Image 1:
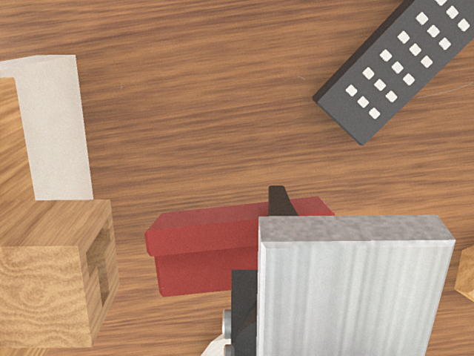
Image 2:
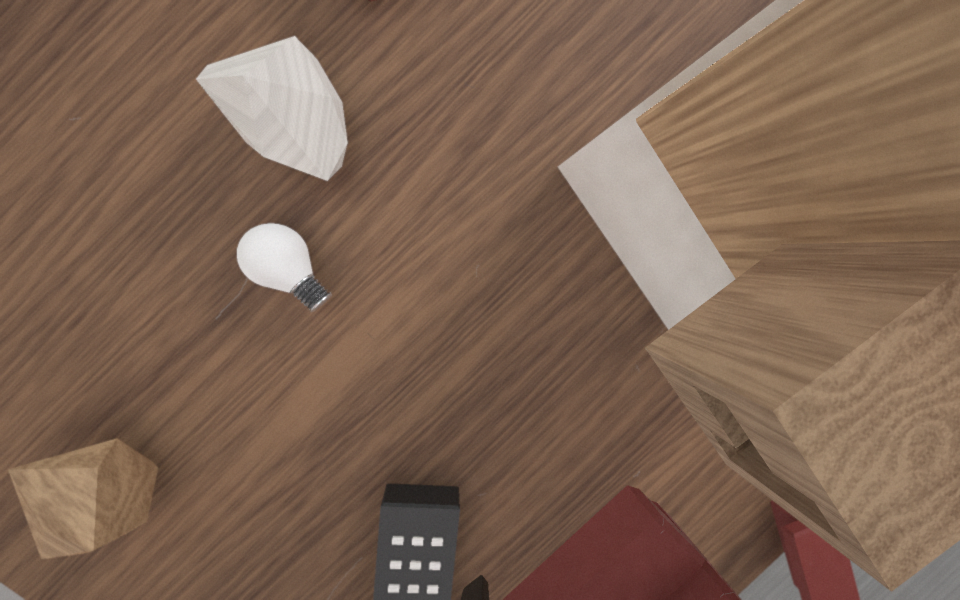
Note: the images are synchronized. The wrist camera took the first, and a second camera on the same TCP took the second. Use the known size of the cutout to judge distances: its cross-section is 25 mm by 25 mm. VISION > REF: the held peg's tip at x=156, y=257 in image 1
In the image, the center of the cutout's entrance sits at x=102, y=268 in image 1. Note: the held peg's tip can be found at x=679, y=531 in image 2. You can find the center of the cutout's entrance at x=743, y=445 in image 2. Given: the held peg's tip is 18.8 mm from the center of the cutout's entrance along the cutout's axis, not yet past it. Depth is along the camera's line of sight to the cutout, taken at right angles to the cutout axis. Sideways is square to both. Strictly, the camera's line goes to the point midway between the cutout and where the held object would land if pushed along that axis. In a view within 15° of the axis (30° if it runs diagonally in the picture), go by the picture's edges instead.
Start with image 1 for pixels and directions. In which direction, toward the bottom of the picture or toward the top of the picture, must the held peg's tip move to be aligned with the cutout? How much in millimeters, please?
3.3 mm down
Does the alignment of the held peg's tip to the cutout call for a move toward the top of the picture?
No
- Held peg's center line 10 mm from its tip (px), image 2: x=639, y=569
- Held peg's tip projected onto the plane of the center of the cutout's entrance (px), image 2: x=763, y=468
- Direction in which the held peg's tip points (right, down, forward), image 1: [-0.99, 0.11, 0.04]
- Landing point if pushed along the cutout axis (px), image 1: x=99, y=258
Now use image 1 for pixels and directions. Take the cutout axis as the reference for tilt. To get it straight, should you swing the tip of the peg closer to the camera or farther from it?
closer
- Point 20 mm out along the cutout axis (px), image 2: x=656, y=511
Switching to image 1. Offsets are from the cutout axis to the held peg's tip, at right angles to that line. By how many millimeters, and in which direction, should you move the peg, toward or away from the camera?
3.8 mm away from the camera
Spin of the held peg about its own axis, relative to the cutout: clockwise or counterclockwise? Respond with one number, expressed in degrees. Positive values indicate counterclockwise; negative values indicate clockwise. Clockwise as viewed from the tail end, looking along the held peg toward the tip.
-11
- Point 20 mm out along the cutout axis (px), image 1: x=161, y=267
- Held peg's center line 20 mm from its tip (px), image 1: x=216, y=251
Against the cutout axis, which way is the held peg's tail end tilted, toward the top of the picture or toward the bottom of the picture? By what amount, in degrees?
5° up
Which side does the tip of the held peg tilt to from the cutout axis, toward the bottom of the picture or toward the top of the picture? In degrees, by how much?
5° down
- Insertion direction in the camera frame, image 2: [0.80, -0.60, 0.00]
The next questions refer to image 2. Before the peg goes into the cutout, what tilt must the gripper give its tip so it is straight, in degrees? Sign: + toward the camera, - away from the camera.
-4°
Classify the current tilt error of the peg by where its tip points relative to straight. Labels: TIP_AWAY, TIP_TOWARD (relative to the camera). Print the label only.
TIP_TOWARD
